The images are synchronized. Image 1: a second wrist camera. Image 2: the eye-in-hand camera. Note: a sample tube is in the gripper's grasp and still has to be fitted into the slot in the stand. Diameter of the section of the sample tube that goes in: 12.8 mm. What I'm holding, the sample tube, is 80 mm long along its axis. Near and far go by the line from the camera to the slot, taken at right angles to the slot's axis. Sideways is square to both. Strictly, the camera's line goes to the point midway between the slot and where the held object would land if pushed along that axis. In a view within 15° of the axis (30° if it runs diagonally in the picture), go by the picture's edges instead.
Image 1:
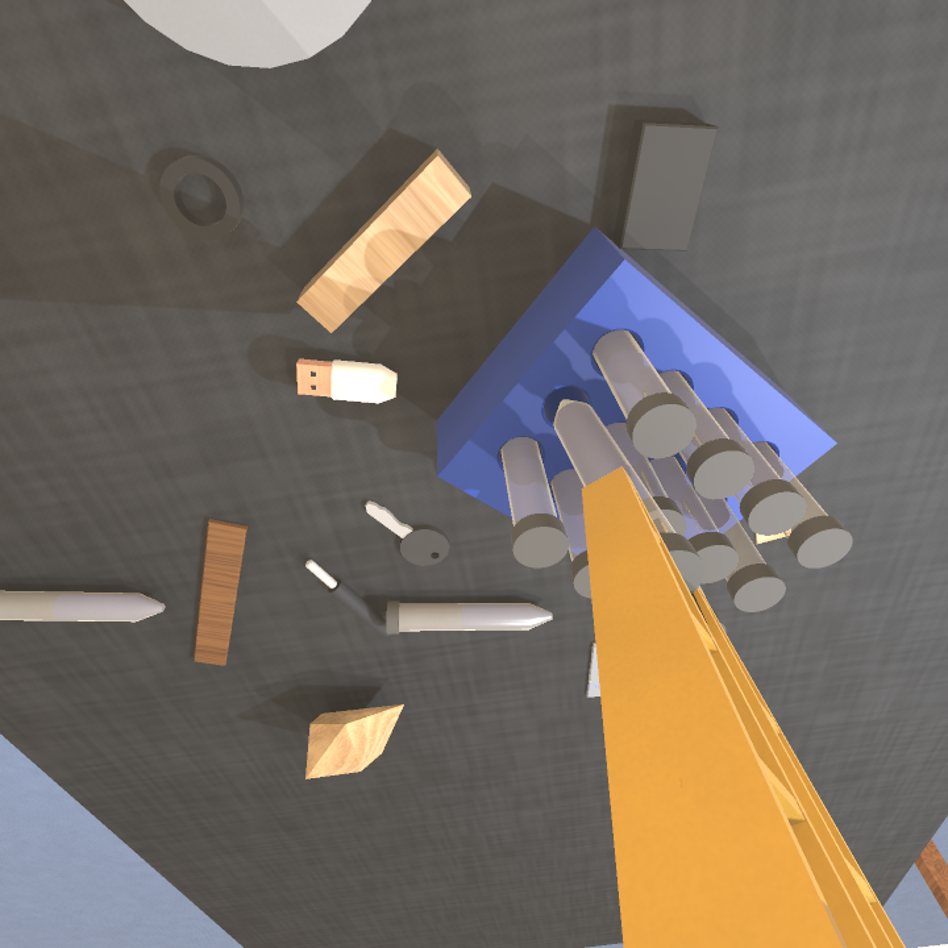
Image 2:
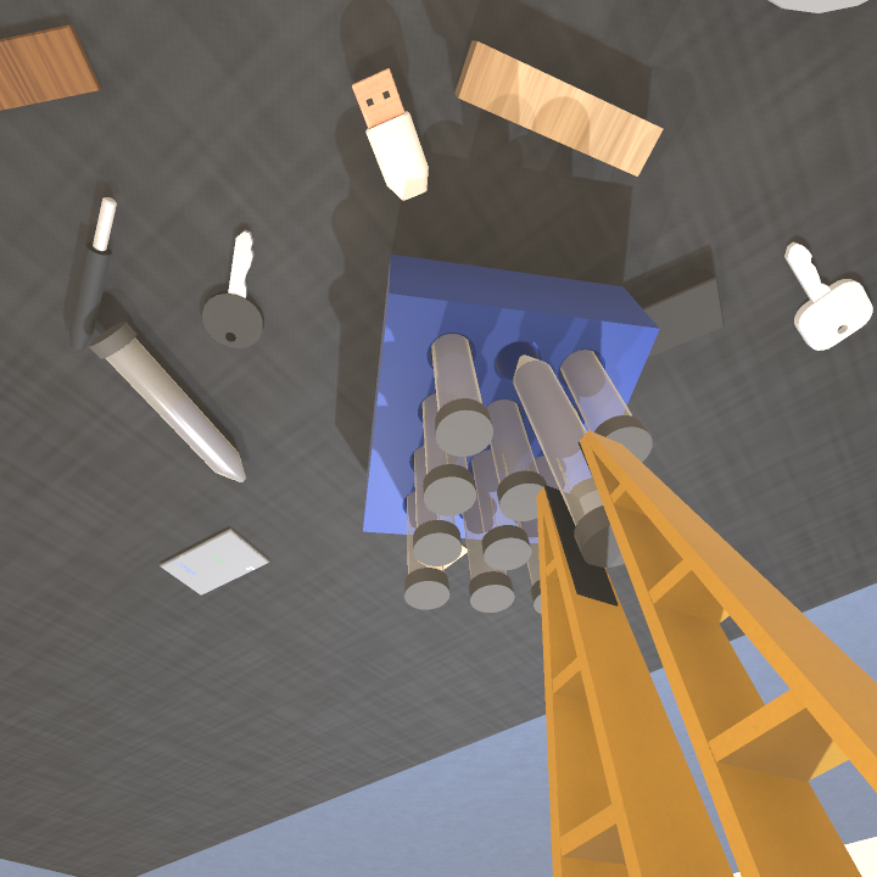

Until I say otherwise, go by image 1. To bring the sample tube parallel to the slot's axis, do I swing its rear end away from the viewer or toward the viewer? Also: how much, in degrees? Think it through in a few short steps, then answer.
If it were straight, the sample tube would be seen about 31° from end-on
It's seen about 31° from end-on
Its rear end leans 31 - 31 = 0°
Answer: 0°
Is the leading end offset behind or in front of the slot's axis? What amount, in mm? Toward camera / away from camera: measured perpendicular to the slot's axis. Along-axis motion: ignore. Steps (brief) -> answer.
Image 1: leading end at (564, 404), slot at (566, 408)
Image 2: leading end at (523, 359), slot at (517, 362)
Let g be the gap along the axis, d the offset away from image 1's camera, and s the offset to the right in image 1
s ≈ -0.1 mm
In image 1 it looks -1.4 mm out along the axis: 0.53 g + 0.85 d = -1.4
In image 2 it looks 2.2 mm across the axis (right is positive): -0.88 d + 0.48 s = 2.2
Solving: g = 1.5 mm, d = -2.6 mm
Answer: 2.6 mm in front
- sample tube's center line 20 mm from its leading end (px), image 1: (583, 435)
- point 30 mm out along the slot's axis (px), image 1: (586, 462)
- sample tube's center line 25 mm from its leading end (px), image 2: (545, 402)
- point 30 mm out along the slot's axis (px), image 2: (535, 412)
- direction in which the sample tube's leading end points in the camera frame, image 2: [-0.14, -0.63, 0.77]
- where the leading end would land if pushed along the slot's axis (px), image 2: (522, 357)
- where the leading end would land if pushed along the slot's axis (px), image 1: (563, 401)
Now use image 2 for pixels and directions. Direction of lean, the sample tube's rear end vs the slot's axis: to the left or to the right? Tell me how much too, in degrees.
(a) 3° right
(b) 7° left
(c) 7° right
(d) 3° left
a
